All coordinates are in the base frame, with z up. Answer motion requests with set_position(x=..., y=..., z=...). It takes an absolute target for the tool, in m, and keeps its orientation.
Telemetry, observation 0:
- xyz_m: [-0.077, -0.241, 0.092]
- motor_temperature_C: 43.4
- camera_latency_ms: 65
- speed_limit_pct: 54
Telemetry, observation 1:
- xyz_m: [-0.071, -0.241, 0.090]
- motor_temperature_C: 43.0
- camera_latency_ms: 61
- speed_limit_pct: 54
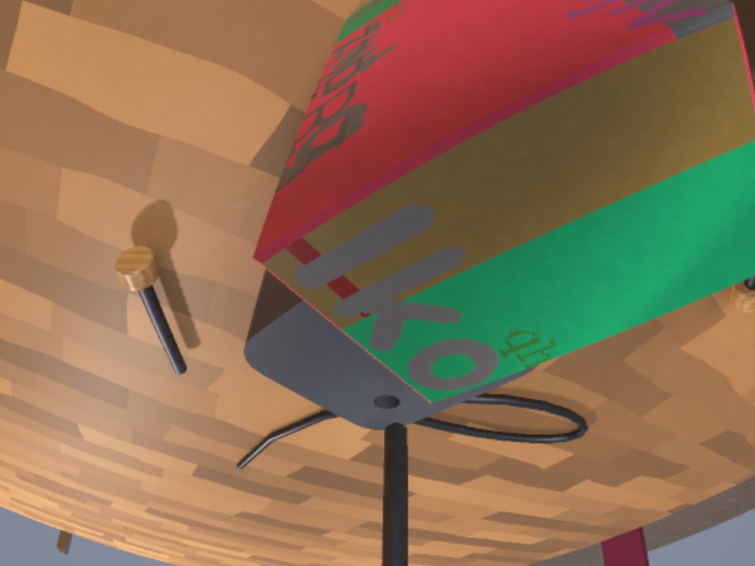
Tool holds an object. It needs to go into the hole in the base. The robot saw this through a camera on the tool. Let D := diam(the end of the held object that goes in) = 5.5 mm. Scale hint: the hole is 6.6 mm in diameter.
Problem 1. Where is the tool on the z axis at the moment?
0.090 m
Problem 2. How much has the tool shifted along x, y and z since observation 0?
[0.006, 0.000, -0.002]
